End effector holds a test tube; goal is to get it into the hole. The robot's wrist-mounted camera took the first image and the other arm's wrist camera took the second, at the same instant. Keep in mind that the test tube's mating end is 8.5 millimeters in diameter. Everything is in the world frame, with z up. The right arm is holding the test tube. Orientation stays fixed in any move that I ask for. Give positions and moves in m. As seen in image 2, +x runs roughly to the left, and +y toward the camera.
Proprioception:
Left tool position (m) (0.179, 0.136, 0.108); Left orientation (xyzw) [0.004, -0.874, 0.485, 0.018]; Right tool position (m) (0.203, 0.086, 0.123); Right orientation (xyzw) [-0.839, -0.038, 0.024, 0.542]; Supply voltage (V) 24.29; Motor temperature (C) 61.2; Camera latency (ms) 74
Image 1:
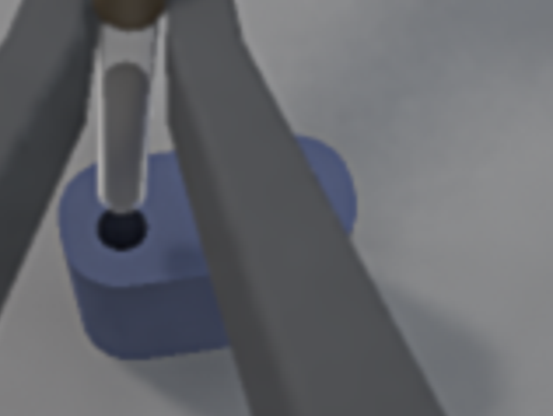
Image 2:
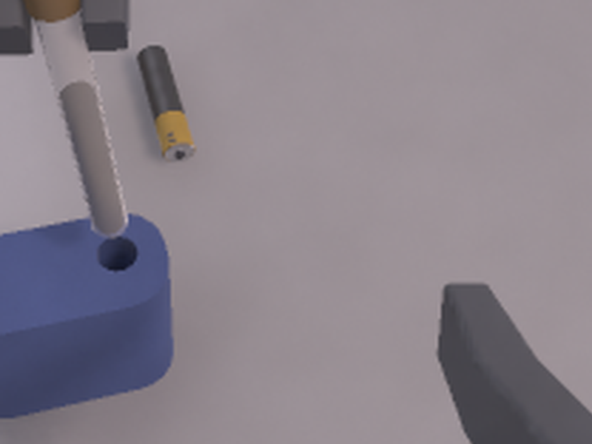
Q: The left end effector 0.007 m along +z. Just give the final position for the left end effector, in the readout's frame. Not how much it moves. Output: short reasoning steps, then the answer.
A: Now at (0.179, 0.136, 0.108)
Move by (0.000, 0.000, 0.007)
x: 0.179 + 0.000 = 0.179
y: 0.136 + 0.000 = 0.136
z: 0.108 + 0.007 = 0.115
Answer: (0.179, 0.136, 0.115)
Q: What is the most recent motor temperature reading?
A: 61.2 C
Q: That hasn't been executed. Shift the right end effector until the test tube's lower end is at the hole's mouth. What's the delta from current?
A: (-0.001, -0.001, -0.014)
